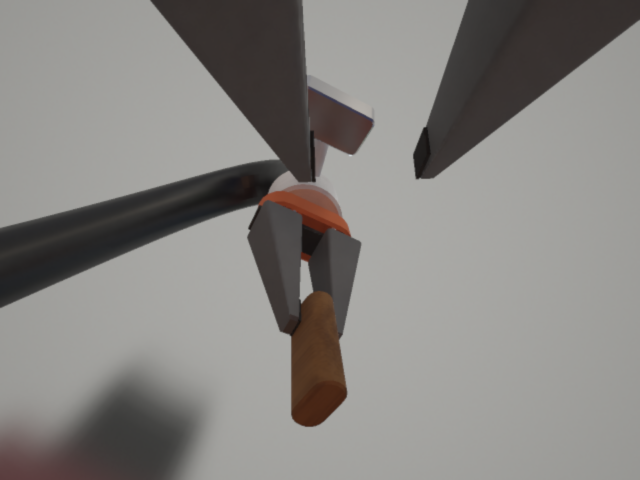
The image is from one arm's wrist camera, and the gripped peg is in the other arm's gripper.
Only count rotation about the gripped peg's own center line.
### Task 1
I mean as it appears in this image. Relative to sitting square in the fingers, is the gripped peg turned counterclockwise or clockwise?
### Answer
Clockwise
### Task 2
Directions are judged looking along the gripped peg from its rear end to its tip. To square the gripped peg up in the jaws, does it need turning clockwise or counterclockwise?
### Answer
Clockwise
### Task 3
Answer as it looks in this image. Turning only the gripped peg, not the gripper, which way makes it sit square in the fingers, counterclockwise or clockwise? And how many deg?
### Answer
Counterclockwise, 7.4 degrees
